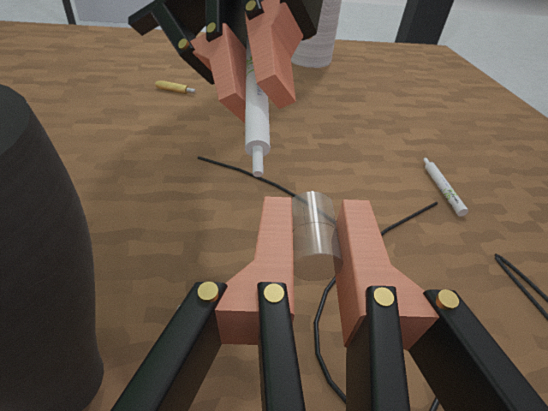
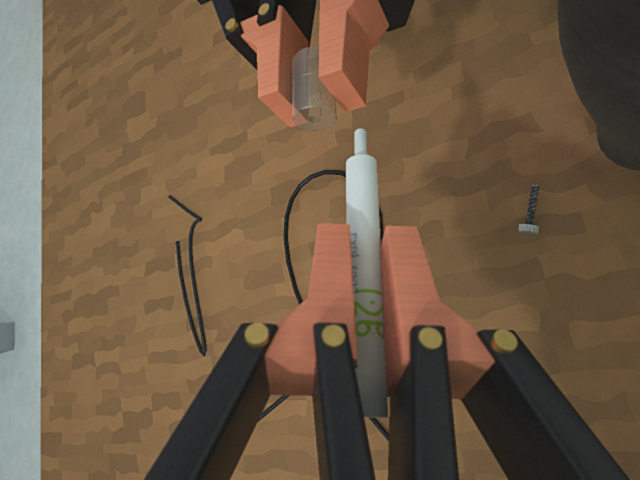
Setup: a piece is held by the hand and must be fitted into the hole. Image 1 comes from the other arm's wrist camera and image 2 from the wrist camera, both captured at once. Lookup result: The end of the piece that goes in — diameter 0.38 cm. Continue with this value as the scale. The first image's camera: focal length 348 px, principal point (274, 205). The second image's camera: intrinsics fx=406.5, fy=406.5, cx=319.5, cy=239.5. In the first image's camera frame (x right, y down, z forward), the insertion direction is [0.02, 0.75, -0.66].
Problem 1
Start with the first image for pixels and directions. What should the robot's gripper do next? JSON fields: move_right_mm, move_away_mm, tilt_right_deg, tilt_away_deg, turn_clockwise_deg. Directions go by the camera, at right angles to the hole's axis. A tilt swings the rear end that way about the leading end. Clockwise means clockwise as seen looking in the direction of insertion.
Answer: {"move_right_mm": 17.1, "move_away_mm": 5.0, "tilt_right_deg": 0, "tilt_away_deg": 8, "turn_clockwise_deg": 0}
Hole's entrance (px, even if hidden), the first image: (309, 206)
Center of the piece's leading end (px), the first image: (257, 174)
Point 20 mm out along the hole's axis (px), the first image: (304, 166)
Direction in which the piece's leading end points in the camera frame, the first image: [0.04, 0.83, -0.55]
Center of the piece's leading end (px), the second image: (360, 131)
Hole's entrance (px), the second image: (314, 119)
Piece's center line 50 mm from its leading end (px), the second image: (364, 285)
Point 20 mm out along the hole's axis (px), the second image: (316, 172)
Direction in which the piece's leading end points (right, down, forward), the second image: [0.02, -0.91, 0.40]
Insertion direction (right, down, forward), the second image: [-0.02, -0.96, 0.29]
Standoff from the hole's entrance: 11.8 mm
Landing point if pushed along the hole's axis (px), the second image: (358, 99)
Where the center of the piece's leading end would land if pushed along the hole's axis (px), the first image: (257, 199)
